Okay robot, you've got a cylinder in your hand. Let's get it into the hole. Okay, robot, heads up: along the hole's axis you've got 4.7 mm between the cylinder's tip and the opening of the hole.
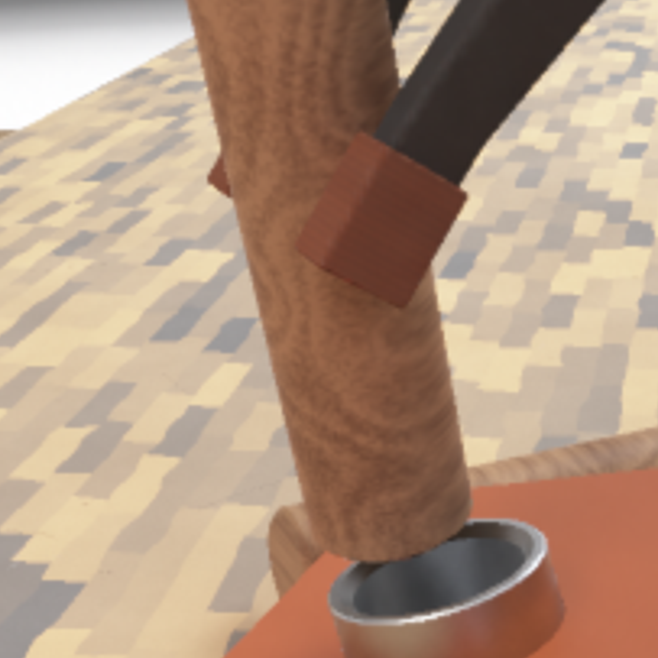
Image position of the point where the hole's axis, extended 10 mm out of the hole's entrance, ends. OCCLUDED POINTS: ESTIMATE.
[418, 511]
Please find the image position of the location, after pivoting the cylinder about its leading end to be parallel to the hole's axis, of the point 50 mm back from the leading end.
[308, 243]
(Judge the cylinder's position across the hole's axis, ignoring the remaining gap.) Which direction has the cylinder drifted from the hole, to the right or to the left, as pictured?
It has drifted to the left.
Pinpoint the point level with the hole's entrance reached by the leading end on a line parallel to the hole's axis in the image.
[400, 545]
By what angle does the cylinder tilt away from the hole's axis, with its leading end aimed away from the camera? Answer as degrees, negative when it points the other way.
13
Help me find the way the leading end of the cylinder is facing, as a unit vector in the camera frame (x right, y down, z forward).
[0.18, 0.87, 0.46]
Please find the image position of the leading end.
[392, 521]
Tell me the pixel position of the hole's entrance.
[435, 566]
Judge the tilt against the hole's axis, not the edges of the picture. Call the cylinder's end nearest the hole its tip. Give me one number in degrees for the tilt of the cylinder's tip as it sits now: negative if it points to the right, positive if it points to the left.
+5°
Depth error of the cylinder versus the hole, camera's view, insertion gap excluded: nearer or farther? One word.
farther
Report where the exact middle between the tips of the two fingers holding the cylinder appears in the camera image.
[298, 241]
